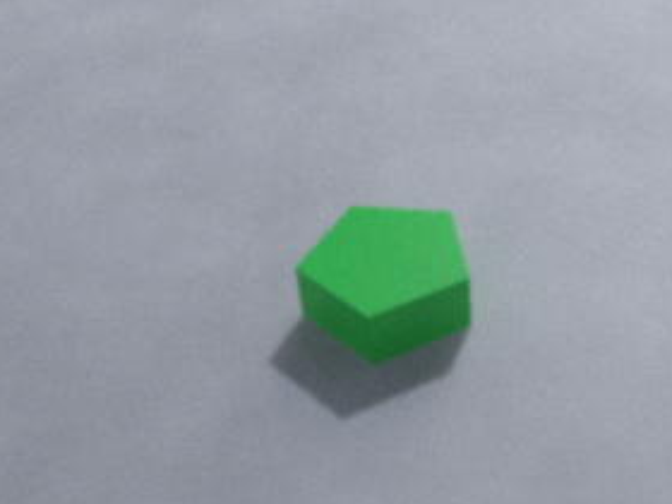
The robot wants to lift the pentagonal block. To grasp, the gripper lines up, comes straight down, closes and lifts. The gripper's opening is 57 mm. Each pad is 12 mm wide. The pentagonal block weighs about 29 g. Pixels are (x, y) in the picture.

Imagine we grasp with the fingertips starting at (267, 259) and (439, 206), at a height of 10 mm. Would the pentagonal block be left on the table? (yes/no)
yes
